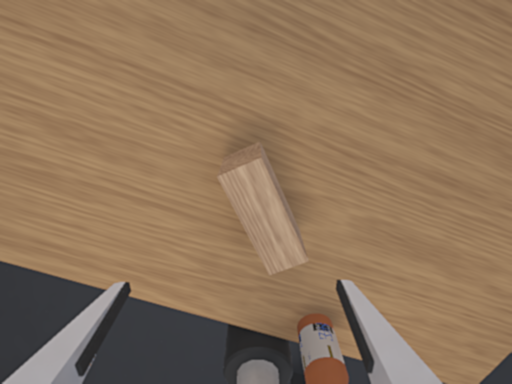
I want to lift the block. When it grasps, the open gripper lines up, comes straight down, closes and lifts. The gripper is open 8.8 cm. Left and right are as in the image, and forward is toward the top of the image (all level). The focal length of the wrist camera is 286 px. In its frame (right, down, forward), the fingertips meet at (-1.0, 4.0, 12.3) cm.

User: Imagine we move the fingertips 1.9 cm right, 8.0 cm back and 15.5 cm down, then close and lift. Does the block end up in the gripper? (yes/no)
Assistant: no

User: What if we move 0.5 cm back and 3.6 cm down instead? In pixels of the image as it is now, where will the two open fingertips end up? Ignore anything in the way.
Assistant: (158, 247) and (317, 245)

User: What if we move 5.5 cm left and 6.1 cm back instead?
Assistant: (42, 381) and (214, 379)
